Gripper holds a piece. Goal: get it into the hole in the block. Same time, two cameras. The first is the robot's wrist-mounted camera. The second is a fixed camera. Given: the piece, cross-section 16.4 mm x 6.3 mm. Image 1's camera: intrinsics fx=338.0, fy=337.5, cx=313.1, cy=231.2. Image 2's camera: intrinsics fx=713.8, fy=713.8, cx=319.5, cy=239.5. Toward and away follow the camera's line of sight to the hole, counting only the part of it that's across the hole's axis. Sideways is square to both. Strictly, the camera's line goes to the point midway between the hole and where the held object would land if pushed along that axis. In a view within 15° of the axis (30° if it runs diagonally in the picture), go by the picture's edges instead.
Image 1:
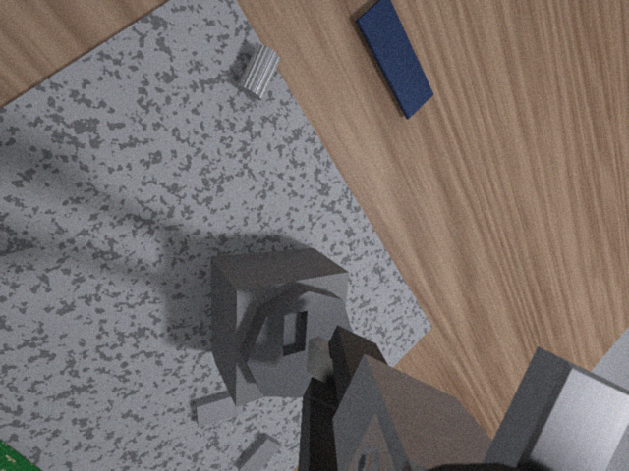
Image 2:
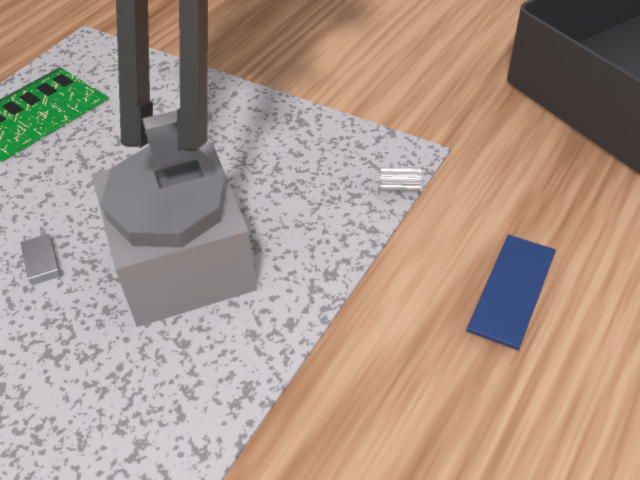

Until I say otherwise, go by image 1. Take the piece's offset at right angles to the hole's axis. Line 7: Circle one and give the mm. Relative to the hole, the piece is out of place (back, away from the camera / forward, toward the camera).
Back, away from the camera, 3.3 mm
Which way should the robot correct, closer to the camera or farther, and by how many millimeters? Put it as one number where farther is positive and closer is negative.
-3.3 mm
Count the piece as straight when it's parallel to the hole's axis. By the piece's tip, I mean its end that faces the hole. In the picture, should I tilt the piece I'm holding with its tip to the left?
No
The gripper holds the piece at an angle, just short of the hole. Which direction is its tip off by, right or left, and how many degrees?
Left, 8 degrees
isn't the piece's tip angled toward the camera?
yes
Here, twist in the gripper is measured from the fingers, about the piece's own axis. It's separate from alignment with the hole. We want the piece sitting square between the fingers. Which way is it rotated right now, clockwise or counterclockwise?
Right now it's rotated counterclockwise, by 25°.
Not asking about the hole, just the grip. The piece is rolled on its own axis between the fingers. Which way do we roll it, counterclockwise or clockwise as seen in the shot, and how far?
Clockwise, 25°
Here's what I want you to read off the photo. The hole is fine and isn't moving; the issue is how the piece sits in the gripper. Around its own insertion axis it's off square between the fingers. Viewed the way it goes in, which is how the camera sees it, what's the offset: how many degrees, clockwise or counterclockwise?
25 degrees counterclockwise
